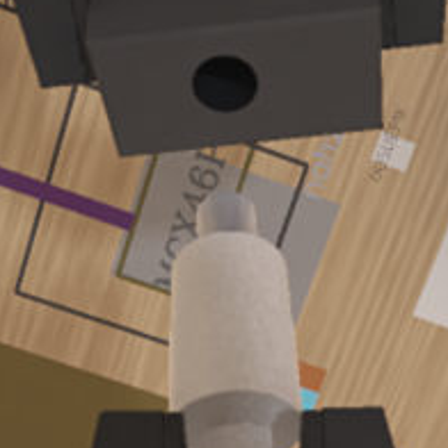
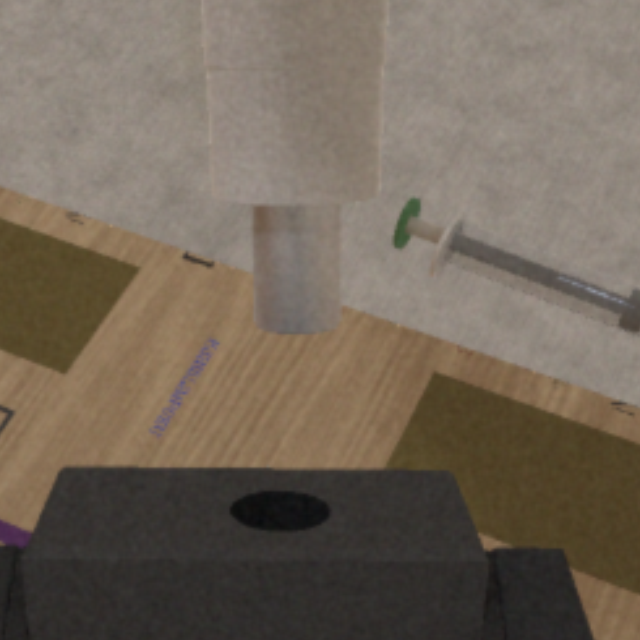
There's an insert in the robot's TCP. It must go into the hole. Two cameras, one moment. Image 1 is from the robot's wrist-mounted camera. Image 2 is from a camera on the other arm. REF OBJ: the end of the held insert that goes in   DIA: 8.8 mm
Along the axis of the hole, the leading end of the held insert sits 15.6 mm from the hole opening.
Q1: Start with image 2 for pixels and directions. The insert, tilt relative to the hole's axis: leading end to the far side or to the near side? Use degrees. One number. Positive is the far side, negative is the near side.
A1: -1

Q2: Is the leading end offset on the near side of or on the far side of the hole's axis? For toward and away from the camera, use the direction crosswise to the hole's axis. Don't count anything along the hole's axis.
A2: Far side

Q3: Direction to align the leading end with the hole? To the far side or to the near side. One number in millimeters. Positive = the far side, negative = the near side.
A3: -12

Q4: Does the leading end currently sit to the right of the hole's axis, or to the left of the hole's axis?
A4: Right

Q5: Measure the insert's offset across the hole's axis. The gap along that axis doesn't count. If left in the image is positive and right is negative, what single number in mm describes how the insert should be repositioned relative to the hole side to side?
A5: +1 mm
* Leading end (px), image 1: [225, 212]
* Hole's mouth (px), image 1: [225, 84]
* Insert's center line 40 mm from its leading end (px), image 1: [237, 428]
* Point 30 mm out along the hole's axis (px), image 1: [225, 218]
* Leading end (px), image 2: [297, 324]
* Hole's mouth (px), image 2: [280, 510]
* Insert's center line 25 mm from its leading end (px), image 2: [294, 55]
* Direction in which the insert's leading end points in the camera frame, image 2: [0.01, 0.90, 0.43]
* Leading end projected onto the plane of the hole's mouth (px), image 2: [294, 467]
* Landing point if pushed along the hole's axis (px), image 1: [225, 147]
